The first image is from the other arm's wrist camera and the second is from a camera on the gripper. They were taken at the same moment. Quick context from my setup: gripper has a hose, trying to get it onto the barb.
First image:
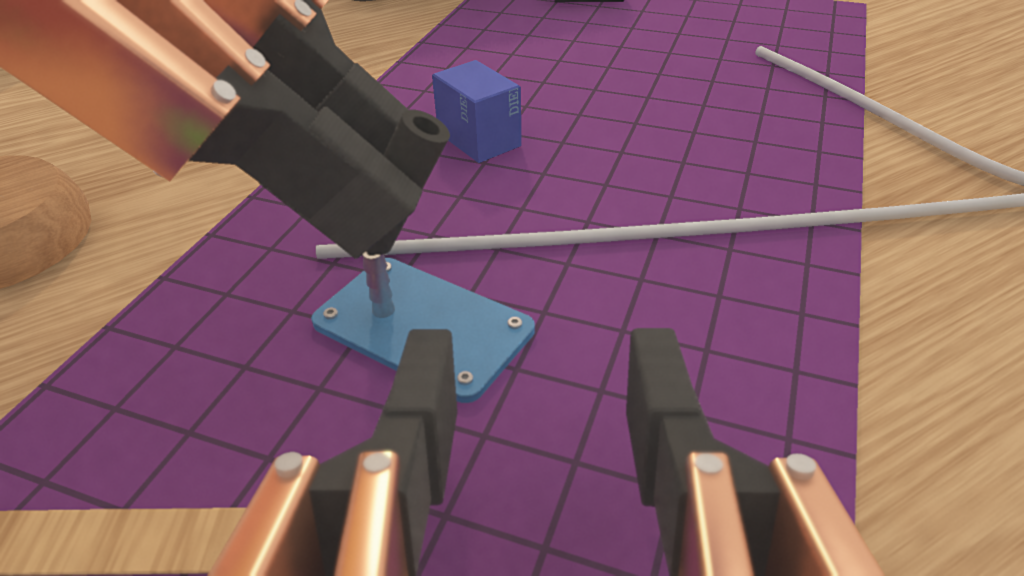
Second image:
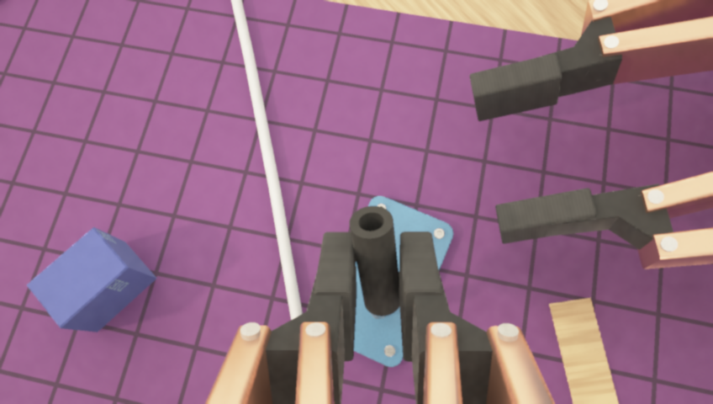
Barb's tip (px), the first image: (372, 252)
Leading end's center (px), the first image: (370, 239)
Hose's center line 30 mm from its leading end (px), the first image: (412, 154)
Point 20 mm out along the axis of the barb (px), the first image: (361, 193)
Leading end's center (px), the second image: (382, 300)
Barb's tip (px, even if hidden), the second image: (378, 304)
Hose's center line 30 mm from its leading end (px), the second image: (374, 242)
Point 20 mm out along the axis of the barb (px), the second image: (379, 297)
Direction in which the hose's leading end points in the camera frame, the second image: [0.12, 0.70, 0.70]
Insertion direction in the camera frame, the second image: [0.04, 0.28, 0.96]
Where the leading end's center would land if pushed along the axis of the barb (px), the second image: (382, 302)
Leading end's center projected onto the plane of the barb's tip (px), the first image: (373, 255)
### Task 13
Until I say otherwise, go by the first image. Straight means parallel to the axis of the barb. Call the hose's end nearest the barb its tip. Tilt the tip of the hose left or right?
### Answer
Right
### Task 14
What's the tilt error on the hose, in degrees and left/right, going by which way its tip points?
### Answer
28.1° left
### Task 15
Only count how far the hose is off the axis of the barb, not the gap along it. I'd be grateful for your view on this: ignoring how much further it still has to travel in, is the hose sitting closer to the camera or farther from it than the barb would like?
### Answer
closer
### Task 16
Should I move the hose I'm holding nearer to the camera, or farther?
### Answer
I should move it farther.
